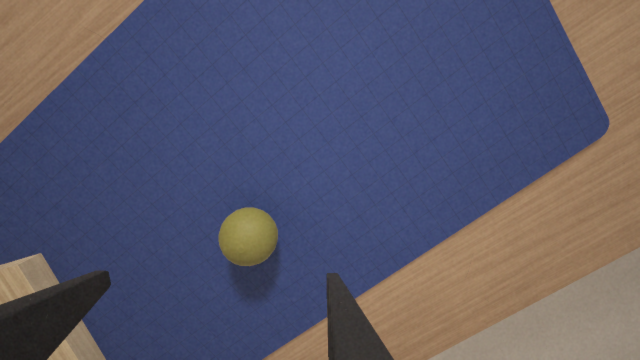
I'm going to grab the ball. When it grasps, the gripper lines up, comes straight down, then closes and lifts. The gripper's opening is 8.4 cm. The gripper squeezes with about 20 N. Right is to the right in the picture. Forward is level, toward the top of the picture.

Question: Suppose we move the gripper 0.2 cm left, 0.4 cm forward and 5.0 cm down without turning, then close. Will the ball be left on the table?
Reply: Yes.

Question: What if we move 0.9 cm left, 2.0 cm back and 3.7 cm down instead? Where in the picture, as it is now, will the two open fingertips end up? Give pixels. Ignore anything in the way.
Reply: [151, 269] and [308, 271]

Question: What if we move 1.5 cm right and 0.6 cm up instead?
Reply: [138, 287] and [366, 289]

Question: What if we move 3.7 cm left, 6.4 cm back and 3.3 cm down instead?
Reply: [108, 345] and [258, 346]

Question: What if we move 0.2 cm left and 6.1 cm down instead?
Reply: [180, 218] and [320, 220]

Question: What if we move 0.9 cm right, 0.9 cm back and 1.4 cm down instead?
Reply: [155, 277] and [345, 279]

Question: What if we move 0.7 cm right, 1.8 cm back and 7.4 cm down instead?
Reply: [207, 235] and [333, 237]
